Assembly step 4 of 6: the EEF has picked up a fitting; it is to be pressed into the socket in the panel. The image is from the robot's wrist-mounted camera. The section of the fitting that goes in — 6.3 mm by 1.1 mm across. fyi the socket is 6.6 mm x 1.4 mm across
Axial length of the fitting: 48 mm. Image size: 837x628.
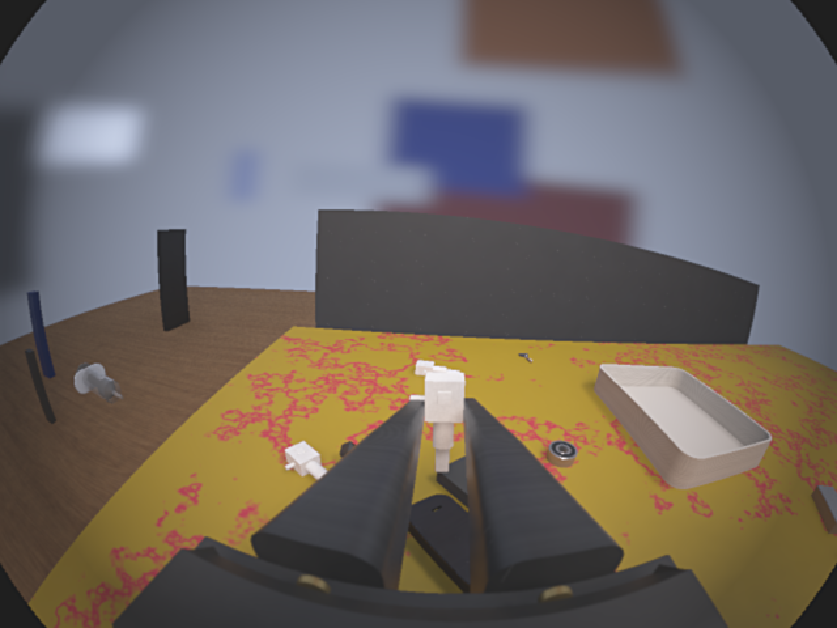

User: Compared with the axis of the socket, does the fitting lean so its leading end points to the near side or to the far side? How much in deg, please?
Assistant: 5 deg to the near side
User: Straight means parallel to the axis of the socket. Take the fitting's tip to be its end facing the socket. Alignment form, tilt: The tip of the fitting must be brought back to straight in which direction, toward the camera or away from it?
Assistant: The tip must be brought back 5° away from the camera.
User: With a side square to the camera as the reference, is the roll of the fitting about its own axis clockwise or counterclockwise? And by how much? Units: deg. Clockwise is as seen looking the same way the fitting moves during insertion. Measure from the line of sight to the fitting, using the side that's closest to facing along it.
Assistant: Can't tell exactly from this view: somewhere between 12 deg clockwise and 23 deg counterclockwise. A closer look or another angle would help.
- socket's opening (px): [436, 508]
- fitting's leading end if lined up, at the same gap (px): [443, 472]
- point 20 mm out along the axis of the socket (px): [441, 483]
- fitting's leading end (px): [441, 471]
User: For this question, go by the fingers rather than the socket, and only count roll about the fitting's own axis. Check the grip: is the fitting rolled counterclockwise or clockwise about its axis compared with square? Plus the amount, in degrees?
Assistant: Hard to tell from this view: probably between 12 deg clockwise and 24 deg counterclockwise. A closer look or another angle would help.
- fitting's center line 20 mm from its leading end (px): [443, 436]
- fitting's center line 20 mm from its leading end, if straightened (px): [446, 438]
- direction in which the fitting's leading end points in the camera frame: [0.00, 0.99, 0.14]
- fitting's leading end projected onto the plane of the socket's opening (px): [435, 507]
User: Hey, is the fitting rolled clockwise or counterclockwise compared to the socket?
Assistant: clockwise
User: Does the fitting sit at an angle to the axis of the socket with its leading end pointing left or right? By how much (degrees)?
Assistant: 5 deg right
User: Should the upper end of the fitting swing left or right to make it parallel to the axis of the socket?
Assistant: right
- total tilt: 7 deg
